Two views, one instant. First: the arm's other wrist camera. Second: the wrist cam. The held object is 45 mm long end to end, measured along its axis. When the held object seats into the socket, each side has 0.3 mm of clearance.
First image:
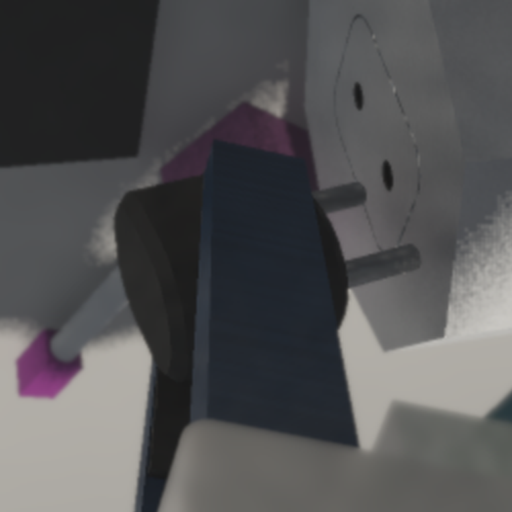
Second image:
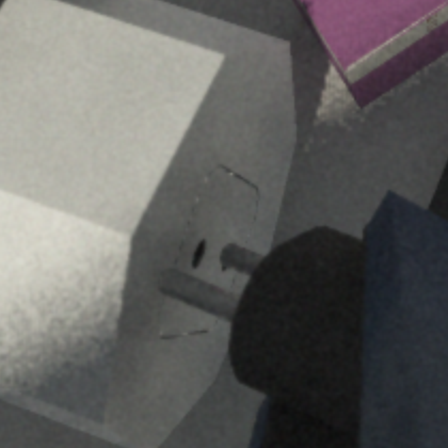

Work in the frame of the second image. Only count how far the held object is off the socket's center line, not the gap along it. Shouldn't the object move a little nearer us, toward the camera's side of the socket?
No
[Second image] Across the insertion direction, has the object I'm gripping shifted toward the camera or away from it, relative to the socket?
It has shifted toward the camera.
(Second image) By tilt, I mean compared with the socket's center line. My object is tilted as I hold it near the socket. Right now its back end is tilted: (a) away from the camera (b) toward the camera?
b
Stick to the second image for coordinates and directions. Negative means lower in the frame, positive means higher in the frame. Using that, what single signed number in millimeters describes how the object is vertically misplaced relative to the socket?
-2.6 mm
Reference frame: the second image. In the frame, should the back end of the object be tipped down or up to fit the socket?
up
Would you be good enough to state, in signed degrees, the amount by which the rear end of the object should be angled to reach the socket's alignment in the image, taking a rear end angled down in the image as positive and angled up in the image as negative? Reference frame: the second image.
-3°
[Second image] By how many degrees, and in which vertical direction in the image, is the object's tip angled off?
3° up
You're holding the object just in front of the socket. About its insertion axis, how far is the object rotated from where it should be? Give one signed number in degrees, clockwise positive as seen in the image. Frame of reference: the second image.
-20°
